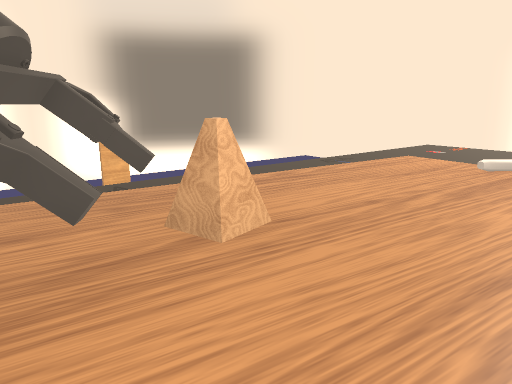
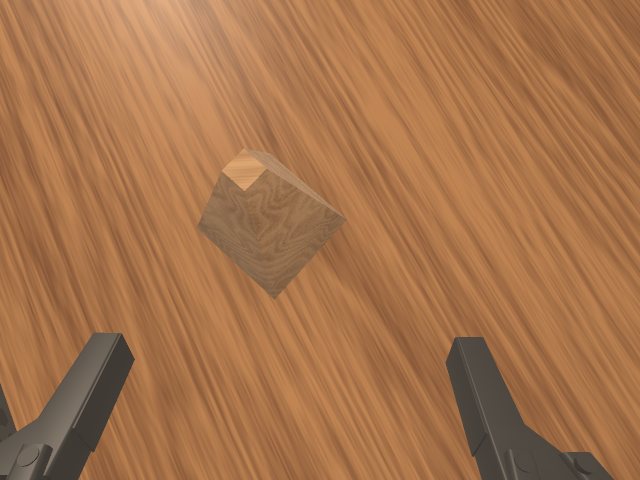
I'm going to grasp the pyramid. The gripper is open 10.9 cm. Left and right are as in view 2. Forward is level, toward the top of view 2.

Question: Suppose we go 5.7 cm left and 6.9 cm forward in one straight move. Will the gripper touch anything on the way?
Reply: Yes.
